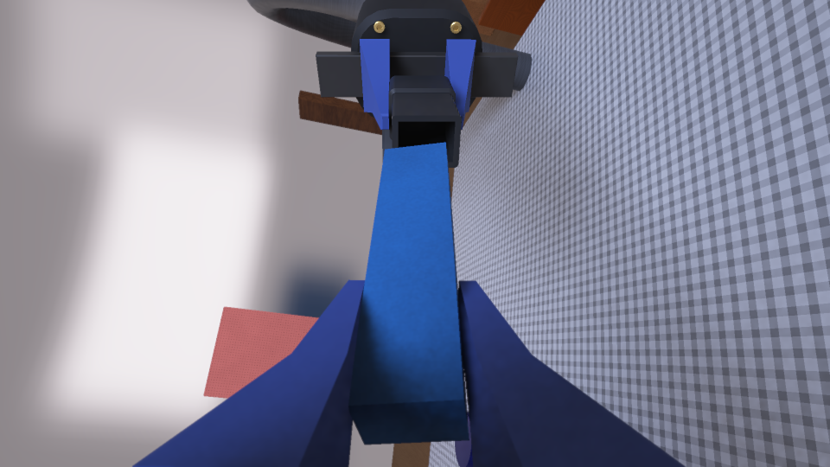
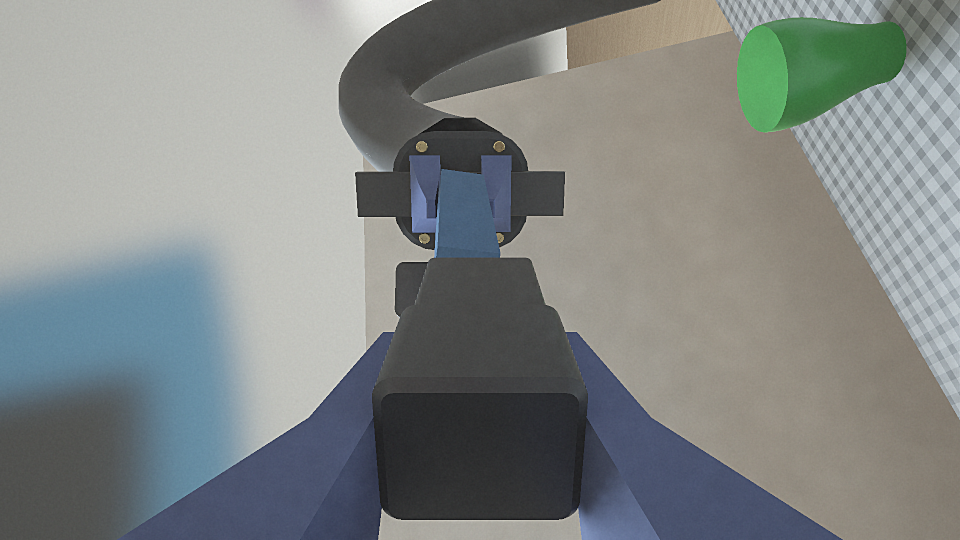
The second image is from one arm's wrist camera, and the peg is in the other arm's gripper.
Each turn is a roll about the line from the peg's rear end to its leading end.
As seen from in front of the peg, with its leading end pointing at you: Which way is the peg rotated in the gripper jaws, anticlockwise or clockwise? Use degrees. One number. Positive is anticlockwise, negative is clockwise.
-8.4
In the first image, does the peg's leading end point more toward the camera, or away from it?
Away
